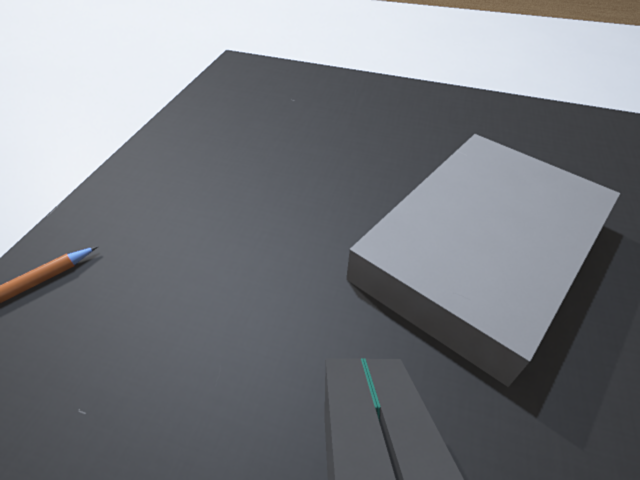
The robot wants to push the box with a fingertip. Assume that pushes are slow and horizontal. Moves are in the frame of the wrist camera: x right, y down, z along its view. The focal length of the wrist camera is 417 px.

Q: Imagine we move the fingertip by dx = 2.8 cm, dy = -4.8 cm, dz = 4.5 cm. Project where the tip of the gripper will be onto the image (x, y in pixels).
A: [409, 257]

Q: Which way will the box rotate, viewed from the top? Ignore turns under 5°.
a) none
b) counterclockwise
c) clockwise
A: c

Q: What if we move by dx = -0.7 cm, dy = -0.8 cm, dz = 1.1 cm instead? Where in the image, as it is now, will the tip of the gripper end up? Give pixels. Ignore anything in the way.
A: [342, 359]

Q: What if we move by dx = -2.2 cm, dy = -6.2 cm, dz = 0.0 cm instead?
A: [304, 224]
